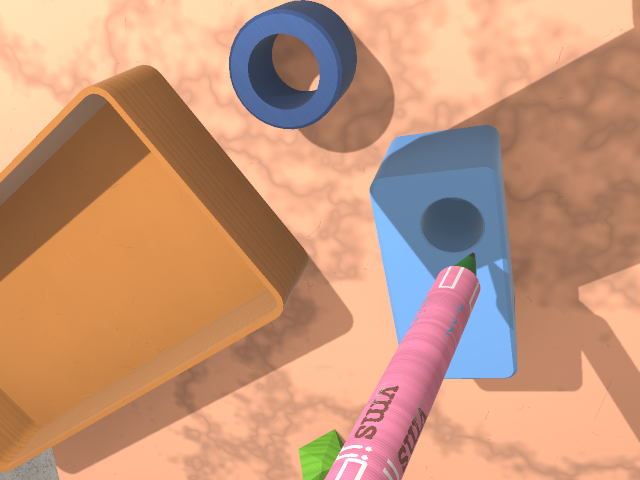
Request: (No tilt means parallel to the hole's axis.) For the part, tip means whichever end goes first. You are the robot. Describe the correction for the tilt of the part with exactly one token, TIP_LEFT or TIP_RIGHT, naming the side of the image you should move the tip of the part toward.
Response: TIP_LEFT
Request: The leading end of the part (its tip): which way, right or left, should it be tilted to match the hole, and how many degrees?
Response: Left, 9.9°
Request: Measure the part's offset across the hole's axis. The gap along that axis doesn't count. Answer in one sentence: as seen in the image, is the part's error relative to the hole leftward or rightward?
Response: Its error is rightward.
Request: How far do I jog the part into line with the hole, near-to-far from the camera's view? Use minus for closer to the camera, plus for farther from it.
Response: -5 mm
